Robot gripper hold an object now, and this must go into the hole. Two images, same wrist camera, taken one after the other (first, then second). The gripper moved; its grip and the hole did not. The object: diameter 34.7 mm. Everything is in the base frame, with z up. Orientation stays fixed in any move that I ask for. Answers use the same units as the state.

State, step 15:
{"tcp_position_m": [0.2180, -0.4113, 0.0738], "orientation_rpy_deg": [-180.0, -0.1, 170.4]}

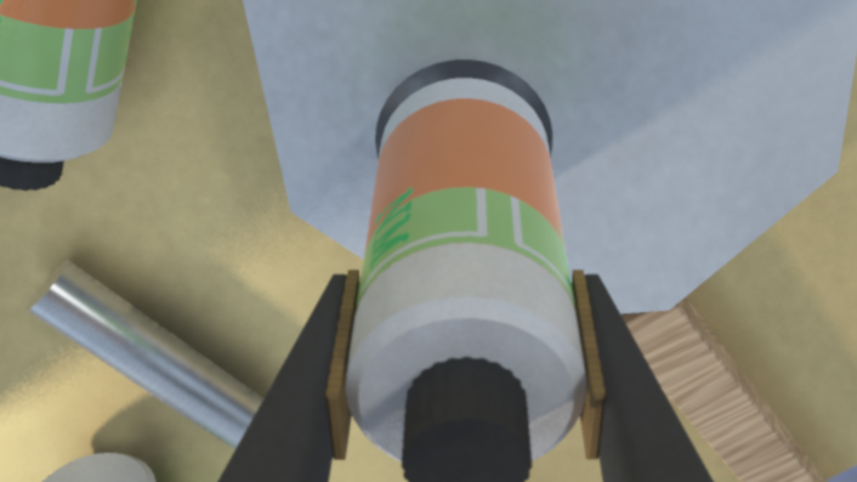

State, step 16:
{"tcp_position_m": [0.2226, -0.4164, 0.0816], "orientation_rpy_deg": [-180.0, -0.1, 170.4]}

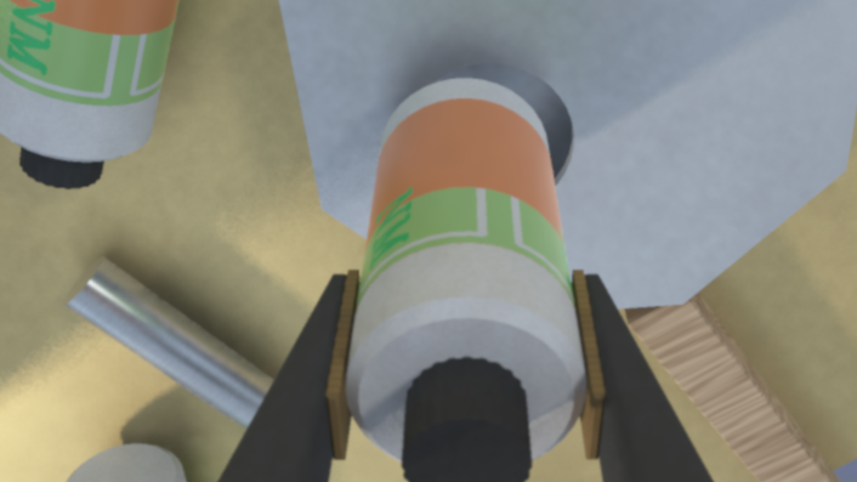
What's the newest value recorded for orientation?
[-180.0, -0.1, 170.4]

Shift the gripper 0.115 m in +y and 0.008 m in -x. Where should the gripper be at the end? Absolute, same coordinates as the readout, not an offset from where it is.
[0.2146, -0.3014, 0.0816]
